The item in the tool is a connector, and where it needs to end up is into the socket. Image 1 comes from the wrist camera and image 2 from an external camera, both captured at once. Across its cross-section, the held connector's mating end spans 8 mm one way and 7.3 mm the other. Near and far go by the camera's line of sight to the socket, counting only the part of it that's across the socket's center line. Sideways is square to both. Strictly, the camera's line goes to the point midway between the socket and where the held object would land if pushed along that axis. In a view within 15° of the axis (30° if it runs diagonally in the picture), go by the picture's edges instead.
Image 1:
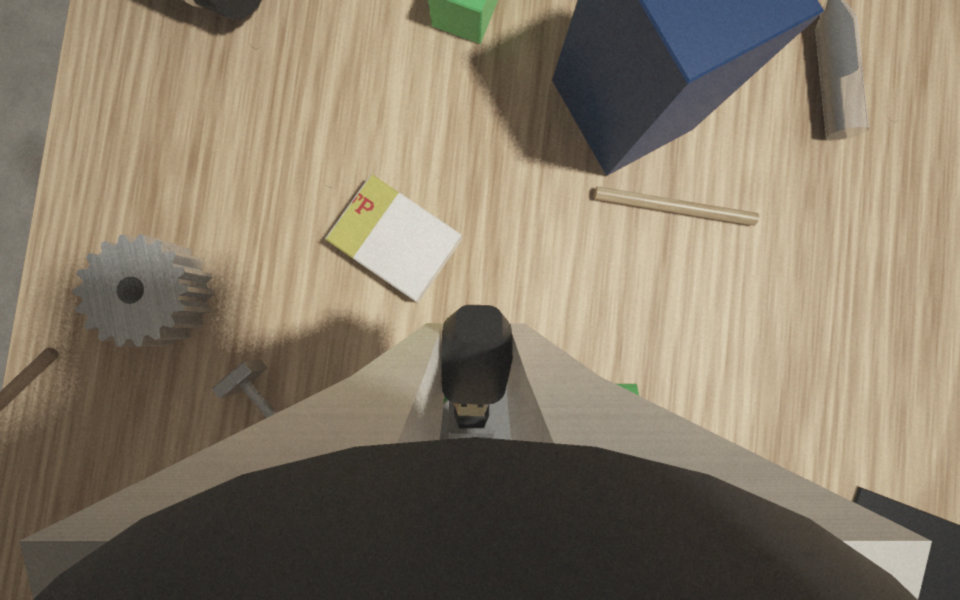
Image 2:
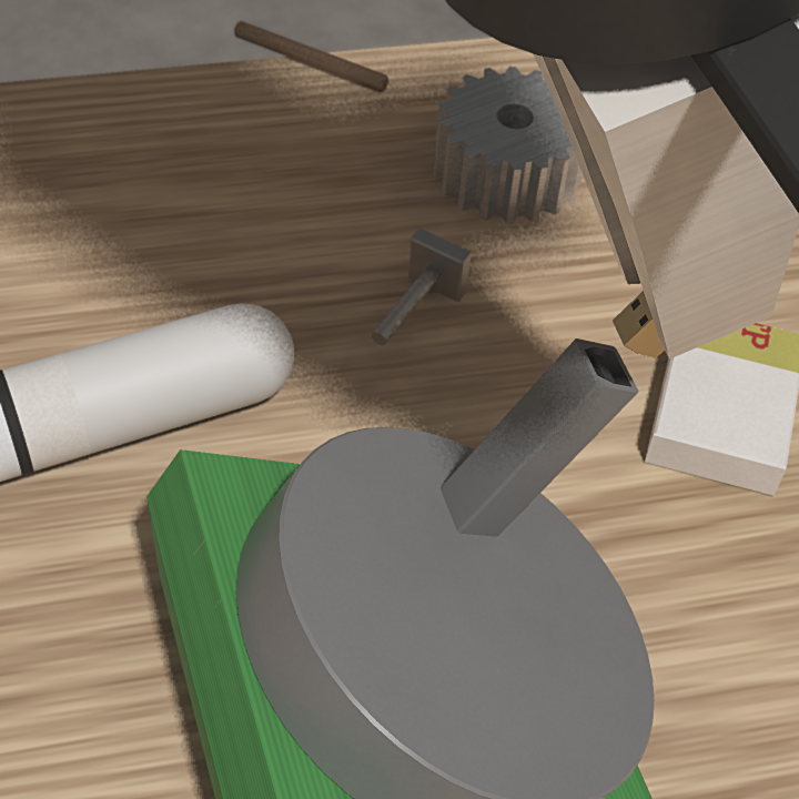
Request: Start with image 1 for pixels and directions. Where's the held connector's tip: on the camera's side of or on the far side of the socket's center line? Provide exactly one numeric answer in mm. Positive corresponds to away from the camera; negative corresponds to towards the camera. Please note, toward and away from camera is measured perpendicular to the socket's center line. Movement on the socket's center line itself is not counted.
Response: -0.2
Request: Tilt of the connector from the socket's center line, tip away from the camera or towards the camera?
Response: Towards
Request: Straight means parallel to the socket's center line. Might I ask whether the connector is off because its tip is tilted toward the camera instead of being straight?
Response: Yes
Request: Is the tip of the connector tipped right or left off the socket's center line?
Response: Left
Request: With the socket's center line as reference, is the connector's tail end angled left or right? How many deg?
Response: 3° right
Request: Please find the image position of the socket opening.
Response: [471, 412]
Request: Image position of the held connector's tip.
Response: [471, 401]
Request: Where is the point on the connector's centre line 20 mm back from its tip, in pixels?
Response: [475, 357]
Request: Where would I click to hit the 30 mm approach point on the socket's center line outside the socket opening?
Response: [471, 353]
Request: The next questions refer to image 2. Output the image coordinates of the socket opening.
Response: [606, 365]
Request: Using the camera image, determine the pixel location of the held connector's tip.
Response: [631, 337]
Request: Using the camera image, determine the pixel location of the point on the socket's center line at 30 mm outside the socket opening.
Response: [719, 246]
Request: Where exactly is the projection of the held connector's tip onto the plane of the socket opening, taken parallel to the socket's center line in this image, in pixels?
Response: [605, 364]
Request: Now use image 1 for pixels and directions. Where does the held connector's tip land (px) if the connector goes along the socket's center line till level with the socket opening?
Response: [471, 413]
